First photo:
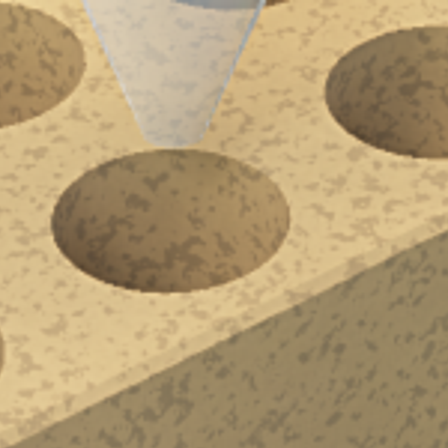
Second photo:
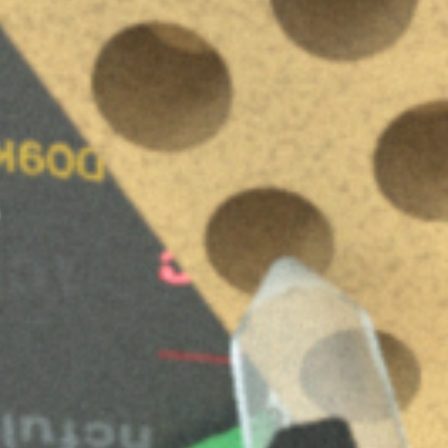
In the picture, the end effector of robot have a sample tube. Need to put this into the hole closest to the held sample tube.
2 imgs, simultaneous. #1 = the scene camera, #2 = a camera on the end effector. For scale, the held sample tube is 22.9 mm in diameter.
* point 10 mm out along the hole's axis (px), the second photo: (265, 275)
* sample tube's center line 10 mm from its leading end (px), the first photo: (173, 37)
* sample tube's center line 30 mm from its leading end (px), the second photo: (312, 385)
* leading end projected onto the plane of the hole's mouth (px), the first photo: (174, 197)

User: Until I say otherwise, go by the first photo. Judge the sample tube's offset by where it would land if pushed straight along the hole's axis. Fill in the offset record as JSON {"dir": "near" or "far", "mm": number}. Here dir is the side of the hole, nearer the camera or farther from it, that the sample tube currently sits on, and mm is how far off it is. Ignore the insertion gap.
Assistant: {"dir": "far", "mm": 3.6}

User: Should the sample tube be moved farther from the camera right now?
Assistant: No
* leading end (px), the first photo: (173, 135)
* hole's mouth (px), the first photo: (170, 219)
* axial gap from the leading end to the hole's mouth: 7.3 mm
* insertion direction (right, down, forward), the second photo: [0.04, -0.56, 0.83]
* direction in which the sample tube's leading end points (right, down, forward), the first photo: [0.03, 0.81, 0.59]

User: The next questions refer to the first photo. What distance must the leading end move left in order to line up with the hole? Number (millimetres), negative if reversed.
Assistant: 0.5

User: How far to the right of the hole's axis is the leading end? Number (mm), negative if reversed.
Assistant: 0.5
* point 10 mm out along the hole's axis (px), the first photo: (168, 134)

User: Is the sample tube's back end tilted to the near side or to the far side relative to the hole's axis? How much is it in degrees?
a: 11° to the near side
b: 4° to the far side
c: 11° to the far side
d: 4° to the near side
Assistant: c
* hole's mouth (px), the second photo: (269, 244)
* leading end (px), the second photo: (286, 271)
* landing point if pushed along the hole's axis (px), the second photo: (289, 249)

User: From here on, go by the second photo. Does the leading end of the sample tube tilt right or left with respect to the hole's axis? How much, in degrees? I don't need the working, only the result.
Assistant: left, 11°
